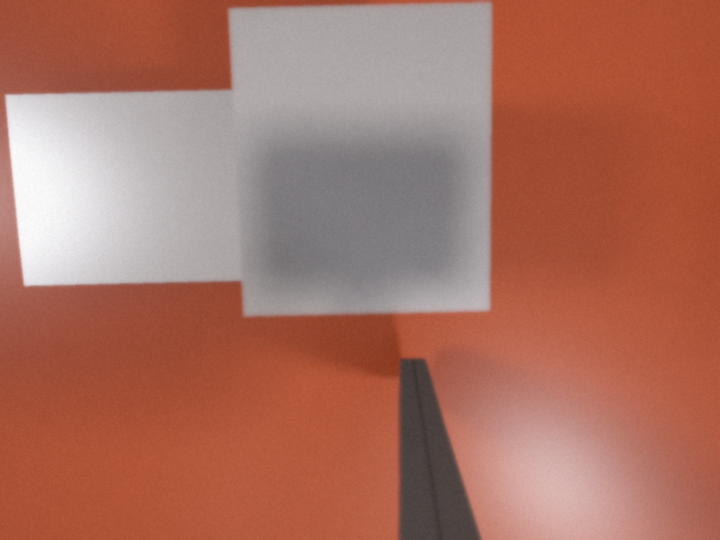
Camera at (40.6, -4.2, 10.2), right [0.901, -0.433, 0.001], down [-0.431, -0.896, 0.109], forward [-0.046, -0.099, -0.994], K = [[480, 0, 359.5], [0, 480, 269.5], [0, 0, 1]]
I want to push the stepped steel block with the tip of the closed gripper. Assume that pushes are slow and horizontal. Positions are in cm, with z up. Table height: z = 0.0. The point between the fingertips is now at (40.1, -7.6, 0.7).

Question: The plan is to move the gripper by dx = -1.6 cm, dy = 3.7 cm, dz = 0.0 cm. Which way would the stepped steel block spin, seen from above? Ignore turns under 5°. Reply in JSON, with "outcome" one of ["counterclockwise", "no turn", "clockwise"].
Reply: {"outcome": "clockwise"}

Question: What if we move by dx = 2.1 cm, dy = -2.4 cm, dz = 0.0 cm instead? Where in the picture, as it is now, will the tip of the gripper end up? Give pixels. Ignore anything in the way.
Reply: (553, 435)

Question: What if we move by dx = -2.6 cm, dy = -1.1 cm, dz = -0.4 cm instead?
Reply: (320, 466)

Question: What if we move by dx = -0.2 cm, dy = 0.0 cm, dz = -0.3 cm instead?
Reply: (399, 376)

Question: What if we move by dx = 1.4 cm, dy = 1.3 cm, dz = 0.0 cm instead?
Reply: (449, 290)

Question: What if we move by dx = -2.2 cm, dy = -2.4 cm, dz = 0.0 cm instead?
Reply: (366, 519)
